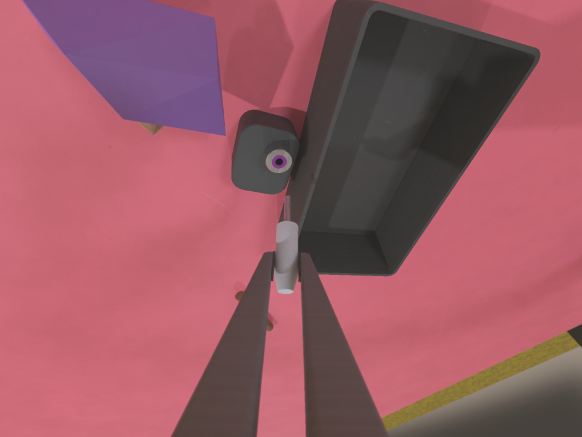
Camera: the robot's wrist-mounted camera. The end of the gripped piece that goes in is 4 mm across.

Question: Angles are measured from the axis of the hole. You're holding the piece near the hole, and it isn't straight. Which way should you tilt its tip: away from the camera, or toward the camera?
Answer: away
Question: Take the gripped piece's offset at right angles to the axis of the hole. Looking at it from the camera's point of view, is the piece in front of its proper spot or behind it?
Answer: behind
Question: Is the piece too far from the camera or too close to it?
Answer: Too far from the camera, by 5.3 mm.
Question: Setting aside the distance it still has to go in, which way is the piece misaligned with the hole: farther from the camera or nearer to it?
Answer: Farther
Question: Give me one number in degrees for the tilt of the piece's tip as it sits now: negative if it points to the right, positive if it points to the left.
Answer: -12°
